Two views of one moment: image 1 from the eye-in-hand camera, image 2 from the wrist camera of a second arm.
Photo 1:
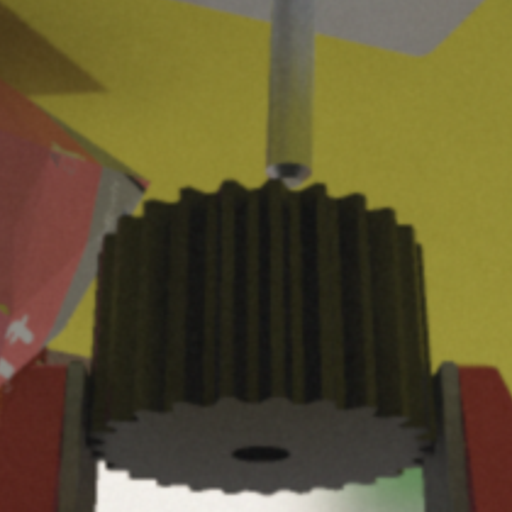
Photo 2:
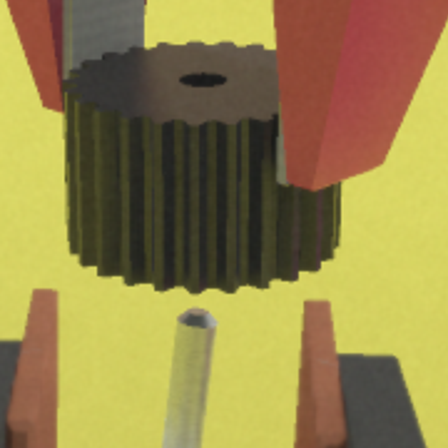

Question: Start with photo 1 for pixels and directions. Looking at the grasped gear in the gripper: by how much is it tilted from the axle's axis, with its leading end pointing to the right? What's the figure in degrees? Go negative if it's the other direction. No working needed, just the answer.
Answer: -2

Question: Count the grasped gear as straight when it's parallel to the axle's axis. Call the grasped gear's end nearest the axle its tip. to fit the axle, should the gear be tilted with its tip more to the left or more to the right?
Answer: right

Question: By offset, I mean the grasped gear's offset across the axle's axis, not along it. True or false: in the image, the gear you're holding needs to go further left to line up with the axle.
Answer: False

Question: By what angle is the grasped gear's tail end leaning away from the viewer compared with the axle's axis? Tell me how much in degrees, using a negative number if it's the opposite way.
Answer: -8

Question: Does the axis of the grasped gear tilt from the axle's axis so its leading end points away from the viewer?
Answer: yes

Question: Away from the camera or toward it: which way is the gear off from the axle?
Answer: toward

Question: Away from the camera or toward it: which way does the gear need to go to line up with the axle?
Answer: away
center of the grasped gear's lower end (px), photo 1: (260,264)
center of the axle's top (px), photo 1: (288,183)
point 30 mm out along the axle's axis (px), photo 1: (282,415)
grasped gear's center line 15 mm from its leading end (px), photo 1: (260,382)
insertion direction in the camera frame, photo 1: [0.04, -0.97, 0.25]
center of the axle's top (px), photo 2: (198,311)
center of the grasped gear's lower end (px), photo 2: (203,239)
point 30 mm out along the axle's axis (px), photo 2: (223,111)
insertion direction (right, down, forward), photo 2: [-0.10, 0.94, 0.32]
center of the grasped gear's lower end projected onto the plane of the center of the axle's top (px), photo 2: (192,324)
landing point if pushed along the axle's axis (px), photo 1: (263,165)
